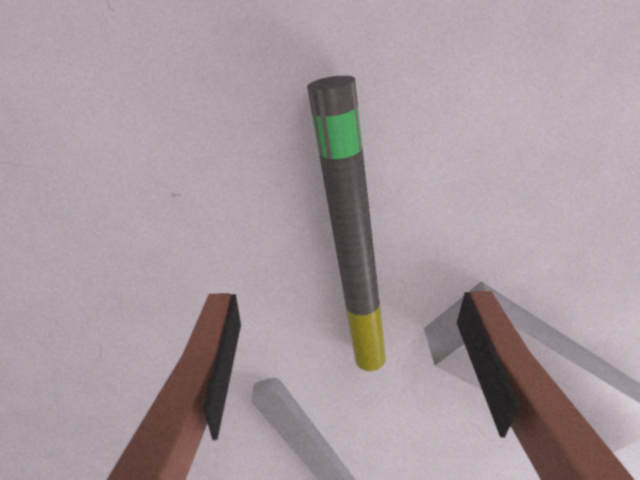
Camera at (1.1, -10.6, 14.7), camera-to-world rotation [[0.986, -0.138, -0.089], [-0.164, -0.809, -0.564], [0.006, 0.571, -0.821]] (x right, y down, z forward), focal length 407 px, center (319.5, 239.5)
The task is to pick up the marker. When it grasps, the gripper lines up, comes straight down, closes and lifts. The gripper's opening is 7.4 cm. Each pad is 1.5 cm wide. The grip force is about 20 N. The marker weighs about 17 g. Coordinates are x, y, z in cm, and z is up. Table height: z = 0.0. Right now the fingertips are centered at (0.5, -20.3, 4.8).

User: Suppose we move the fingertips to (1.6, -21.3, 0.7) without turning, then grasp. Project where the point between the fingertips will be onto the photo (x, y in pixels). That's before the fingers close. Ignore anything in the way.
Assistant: (371, 253)

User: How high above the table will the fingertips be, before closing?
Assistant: 0.7 cm

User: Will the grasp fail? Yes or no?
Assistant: No
